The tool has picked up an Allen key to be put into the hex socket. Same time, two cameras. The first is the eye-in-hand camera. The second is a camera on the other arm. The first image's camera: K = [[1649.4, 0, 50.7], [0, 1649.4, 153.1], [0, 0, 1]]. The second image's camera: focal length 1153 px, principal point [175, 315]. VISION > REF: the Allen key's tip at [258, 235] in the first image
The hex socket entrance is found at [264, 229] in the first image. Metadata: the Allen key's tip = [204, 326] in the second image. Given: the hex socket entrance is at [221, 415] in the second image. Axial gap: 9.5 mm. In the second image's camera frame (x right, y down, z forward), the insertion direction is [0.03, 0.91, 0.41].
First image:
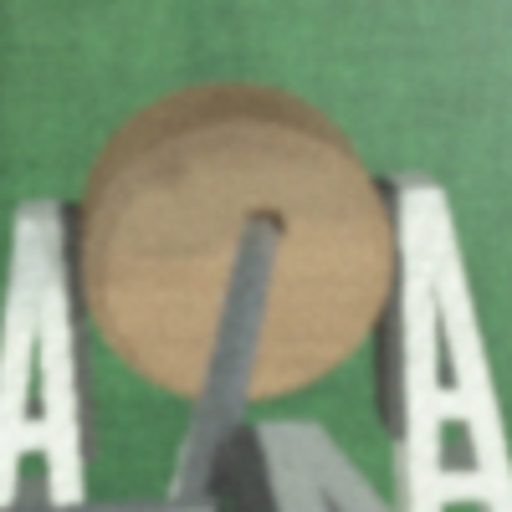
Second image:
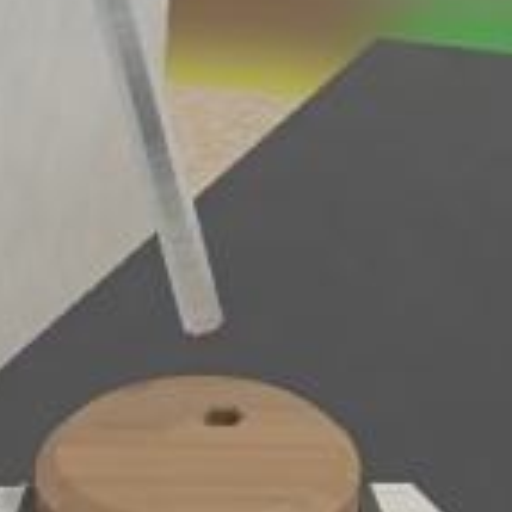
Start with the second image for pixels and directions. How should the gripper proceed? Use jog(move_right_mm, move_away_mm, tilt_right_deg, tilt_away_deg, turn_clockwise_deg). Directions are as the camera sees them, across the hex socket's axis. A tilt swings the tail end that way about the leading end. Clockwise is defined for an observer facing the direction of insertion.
jog(1.8, -3.7, 13, 0, 10)
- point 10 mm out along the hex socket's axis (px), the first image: [276, 267]
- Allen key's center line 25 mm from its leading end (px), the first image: [232, 348]
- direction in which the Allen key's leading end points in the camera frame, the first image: [0.21, -0.38, 0.90]
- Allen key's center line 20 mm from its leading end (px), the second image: [160, 163]
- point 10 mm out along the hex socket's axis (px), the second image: [220, 336]
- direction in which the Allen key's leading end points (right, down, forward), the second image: [0.25, 0.88, 0.40]
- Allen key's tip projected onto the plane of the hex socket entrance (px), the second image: [205, 400]
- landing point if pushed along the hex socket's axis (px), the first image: [247, 200]
